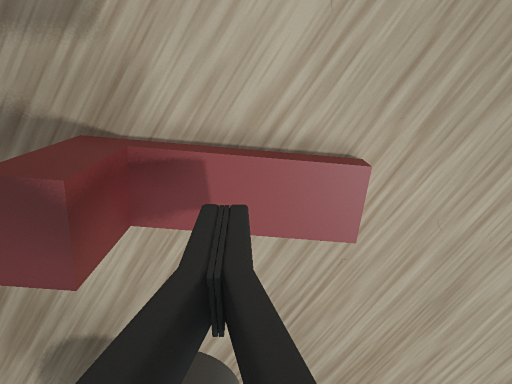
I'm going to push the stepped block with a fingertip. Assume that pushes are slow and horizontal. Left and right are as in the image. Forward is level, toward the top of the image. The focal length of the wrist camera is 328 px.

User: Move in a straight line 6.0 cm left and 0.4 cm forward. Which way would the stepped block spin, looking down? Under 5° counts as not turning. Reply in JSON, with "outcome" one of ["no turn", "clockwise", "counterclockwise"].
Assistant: {"outcome": "no turn"}

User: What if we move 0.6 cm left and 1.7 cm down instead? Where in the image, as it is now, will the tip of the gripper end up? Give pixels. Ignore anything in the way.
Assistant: (213, 212)

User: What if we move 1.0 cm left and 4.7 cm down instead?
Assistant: (213, 187)
